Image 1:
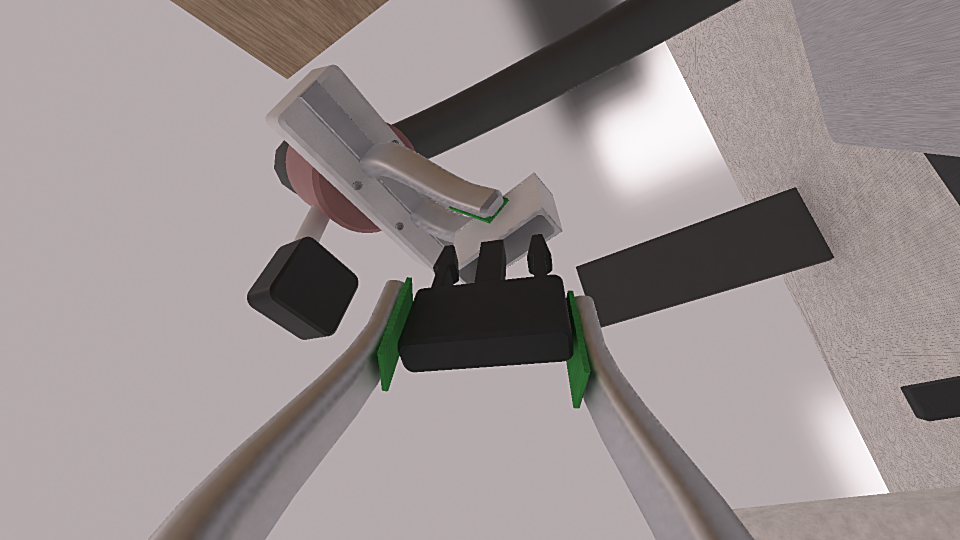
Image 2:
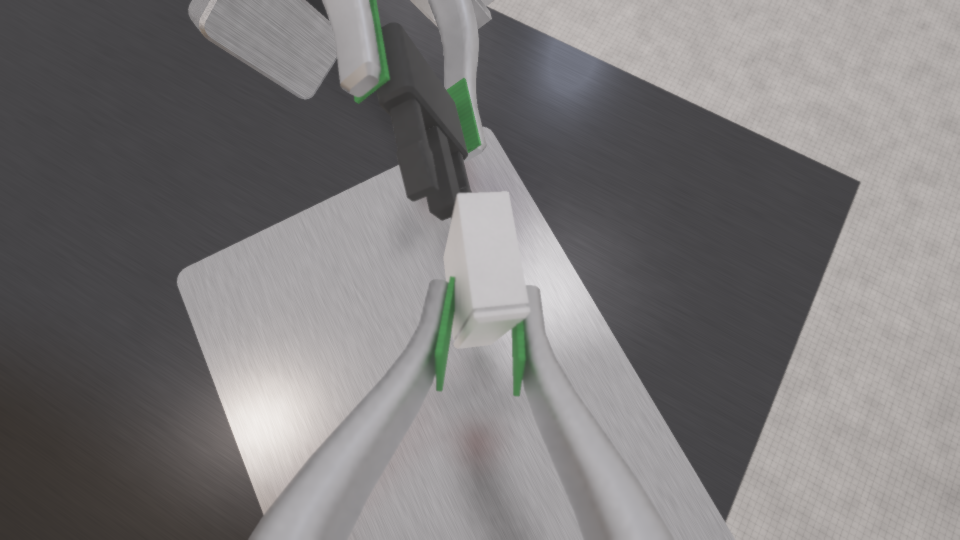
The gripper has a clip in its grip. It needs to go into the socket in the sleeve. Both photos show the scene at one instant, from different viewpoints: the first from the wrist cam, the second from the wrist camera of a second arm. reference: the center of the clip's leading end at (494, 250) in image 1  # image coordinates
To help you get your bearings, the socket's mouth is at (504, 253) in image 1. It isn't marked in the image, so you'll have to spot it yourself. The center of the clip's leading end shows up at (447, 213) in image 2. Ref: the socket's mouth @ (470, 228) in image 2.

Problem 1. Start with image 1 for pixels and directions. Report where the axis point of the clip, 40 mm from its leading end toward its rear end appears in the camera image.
(485, 329)
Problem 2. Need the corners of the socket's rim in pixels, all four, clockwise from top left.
(455, 273), (540, 212), (556, 231), (471, 288)
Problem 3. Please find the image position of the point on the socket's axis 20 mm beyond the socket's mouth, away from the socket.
(505, 289)
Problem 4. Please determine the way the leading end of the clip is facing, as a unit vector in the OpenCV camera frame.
[0.08, -0.53, 0.85]
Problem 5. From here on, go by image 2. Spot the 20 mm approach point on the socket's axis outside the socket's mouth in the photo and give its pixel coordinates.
(461, 165)
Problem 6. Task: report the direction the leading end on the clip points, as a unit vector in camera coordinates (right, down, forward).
[0.22, 0.93, -0.29]
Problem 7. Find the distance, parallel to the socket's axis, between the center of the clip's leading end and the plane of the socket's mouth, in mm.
5.1 mm
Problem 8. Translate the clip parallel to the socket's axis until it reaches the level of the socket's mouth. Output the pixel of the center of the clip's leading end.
(449, 230)
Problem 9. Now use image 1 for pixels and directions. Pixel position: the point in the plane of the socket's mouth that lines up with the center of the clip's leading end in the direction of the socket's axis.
(493, 241)
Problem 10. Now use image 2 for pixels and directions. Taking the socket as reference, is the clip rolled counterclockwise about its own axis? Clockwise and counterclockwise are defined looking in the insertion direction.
no
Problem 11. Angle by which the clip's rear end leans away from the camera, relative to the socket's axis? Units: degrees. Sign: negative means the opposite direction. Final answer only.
-0.7
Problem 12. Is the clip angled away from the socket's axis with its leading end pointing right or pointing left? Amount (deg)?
right, 5.0°
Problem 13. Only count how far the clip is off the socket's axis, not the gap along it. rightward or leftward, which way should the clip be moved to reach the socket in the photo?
rightward
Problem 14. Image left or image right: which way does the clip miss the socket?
Image left
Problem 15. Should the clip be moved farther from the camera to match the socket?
Yes
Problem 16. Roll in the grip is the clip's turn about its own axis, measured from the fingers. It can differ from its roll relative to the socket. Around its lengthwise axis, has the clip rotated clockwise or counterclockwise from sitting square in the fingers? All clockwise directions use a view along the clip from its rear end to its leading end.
counterclockwise
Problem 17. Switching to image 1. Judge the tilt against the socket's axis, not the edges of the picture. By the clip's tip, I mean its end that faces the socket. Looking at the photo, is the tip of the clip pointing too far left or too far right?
It's pointing too far right.
